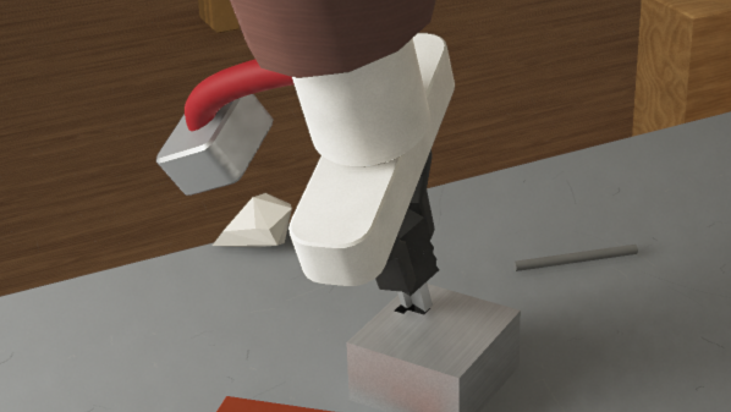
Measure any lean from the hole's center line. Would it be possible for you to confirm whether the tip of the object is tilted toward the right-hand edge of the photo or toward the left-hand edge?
It is tilted toward the right-hand edge.

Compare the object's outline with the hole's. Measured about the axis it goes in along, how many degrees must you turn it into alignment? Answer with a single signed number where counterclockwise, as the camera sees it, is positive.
+16 degrees

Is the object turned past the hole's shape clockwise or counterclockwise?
clockwise

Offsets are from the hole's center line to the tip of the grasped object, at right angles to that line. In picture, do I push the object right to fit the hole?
No

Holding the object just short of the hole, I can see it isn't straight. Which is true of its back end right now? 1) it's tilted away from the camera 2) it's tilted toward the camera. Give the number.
2
